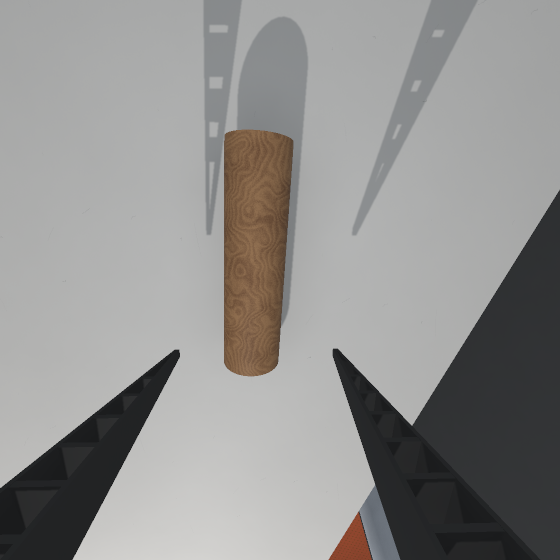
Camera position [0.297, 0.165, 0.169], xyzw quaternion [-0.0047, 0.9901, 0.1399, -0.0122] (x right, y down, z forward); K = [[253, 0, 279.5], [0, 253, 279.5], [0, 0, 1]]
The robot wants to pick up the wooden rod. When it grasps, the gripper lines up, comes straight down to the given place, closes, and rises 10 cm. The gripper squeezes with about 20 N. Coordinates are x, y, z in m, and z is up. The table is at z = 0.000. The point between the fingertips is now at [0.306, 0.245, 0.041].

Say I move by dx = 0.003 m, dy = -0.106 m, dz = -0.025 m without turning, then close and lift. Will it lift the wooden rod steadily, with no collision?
Yes.

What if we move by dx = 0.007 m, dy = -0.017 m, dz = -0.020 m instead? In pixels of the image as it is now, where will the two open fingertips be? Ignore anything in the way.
[177, 310] and [316, 309]

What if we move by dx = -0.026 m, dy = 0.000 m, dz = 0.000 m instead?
[225, 352] and [377, 351]
